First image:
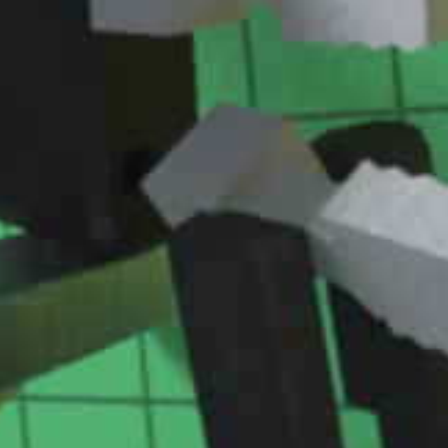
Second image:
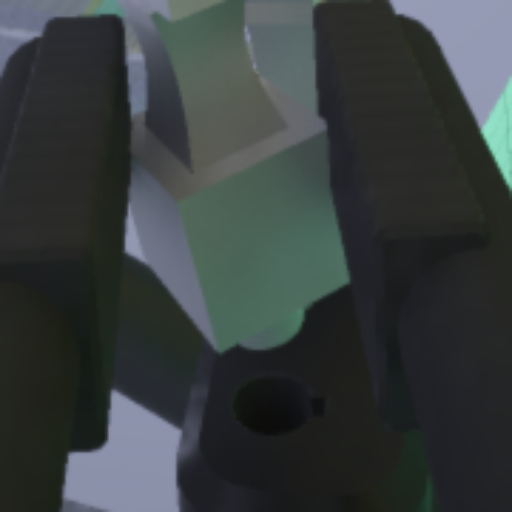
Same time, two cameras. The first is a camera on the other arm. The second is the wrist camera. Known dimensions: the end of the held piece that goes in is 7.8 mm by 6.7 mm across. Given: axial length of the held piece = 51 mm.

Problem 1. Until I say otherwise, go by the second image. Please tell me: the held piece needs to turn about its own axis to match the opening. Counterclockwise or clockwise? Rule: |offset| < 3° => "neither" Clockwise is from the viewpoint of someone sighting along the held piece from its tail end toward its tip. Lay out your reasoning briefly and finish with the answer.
Across its tip, its midline runs from [229, 345] to [304, 303]
Matched to the opening, that would run from [225, 329] to [310, 319]
So it's rolled about 34° counterclockwise
Answer: clockwise

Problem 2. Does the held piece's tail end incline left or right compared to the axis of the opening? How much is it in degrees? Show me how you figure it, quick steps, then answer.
Tip at [267, 324]
20 mm back along its center line: [212, 120]
If it were straight, that would be at [255, 116]
The difference has a component of 43.2 px left
At about 11.57 px/mm, that's 43.2 / 11.57 = 3.7 mm
Its tail end leans asin(3.7 / 20) = 11° that way, so its tip points right
Answer: left, 11°
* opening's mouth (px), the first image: [142, 172]
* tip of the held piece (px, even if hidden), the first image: [184, 181]
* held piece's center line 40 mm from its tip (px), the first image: [432, 266]
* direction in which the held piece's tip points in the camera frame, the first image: [-0.53, -0.04, 0.85]
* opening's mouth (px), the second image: [272, 401]
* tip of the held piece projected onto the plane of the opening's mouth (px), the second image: [271, 401]
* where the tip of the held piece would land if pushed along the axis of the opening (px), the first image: [141, 172]
